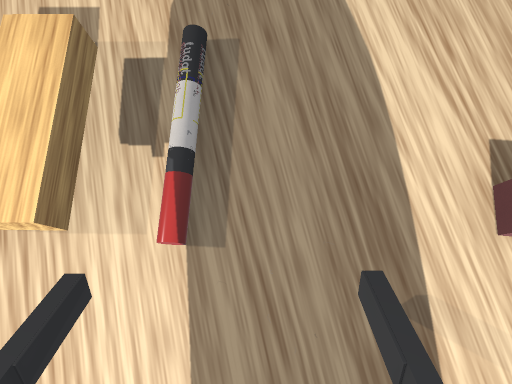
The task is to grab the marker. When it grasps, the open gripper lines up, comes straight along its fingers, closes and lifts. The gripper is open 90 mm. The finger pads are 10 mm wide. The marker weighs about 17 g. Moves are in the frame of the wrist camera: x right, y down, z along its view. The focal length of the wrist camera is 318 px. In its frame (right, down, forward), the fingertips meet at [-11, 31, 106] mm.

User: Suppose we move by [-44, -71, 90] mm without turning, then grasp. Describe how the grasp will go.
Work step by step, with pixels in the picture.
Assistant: Open fingertips: [94, 127] and [239, 124]
Their height above the table: 9 mm
Way in: clear.
The fingers overlap it by 13 mm from their tips.
Width at the pads: 15 mm
Once gripped, the pads press on it head-on.
Weight: about 17 g
Center of mass: [184, 129]
The pads can hold that.
Answer: It's held firmly, and lifts cleanly.

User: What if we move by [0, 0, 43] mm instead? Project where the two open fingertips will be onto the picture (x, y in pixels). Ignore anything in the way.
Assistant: [137, 258] and [329, 256]

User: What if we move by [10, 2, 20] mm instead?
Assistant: [140, 276] and [367, 273]

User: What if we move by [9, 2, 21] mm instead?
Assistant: [139, 274] and [365, 272]

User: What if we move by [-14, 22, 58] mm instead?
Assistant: [120, 295] and [295, 293]

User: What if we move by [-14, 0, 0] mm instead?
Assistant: [47, 285] and [317, 282]

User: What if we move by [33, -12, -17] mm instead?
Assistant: [173, 260] and [496, 257]
